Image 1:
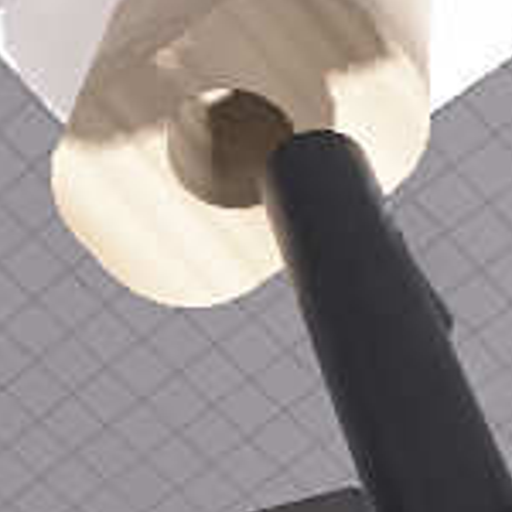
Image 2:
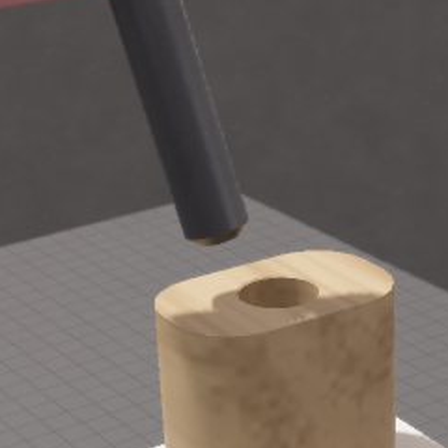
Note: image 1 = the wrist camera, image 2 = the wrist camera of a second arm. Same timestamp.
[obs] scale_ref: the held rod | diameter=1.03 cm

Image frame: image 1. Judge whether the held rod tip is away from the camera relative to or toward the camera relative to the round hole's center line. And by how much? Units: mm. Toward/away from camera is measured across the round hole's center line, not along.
4.8 mm toward
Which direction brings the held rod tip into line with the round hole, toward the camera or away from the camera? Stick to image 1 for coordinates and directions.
Away
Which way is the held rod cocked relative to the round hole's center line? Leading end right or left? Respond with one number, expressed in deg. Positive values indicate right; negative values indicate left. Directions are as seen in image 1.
-16
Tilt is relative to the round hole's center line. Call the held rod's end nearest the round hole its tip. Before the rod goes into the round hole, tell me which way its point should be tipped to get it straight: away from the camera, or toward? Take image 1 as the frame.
Away
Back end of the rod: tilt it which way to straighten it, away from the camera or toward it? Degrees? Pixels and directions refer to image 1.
Toward the camera, 2°
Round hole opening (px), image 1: (231, 151)
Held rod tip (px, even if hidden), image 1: (311, 168)
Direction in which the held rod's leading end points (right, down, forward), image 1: [-0.33, -0.54, 0.78]
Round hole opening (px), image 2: (278, 291)
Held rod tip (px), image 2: (220, 238)
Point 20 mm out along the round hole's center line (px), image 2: (274, 170)
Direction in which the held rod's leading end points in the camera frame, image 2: [0.27, 0.92, 0.28]
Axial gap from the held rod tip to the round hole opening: 10.0 mm
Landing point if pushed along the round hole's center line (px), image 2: (223, 298)
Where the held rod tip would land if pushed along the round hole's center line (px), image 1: (317, 121)
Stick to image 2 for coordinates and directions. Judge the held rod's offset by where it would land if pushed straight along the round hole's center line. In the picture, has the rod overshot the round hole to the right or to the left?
It has overshot to the left.
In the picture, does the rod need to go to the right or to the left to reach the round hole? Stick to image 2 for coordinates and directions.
It needs to go to the right.
